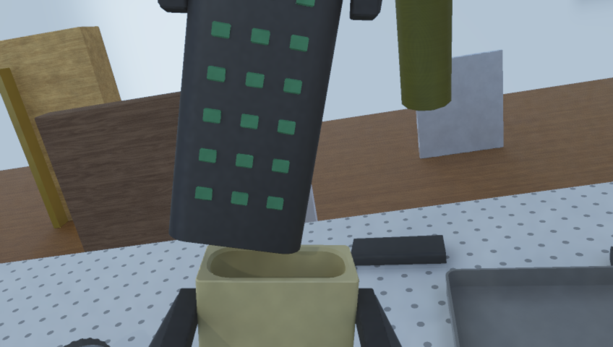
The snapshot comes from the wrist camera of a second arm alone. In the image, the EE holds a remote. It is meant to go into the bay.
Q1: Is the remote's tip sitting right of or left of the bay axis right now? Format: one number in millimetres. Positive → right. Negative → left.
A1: -14.3

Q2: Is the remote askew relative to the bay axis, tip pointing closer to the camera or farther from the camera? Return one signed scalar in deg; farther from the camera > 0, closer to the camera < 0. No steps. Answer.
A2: -2.4

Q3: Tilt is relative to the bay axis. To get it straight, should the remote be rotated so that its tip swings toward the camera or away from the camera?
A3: Away from the camera

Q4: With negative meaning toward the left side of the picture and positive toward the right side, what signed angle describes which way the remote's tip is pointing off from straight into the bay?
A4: -7.5°

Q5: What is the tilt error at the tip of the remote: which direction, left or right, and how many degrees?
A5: Left, 7.5°

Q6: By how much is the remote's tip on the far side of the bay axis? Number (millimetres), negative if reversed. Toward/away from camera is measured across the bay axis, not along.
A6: +2.1

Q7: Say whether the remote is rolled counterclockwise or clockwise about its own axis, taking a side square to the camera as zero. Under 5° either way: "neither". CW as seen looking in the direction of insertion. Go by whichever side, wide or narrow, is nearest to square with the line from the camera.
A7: neither

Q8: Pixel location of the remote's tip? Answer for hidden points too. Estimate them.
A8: (236, 237)

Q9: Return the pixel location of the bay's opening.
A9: (278, 261)

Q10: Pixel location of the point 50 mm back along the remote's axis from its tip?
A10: (255, 88)

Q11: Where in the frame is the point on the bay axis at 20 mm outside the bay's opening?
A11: (279, 207)

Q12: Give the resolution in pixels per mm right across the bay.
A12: 2.9

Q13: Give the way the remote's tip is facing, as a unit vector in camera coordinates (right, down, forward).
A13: [-0.16, 0.95, 0.26]

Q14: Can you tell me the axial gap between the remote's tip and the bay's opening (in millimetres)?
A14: 8.2 mm
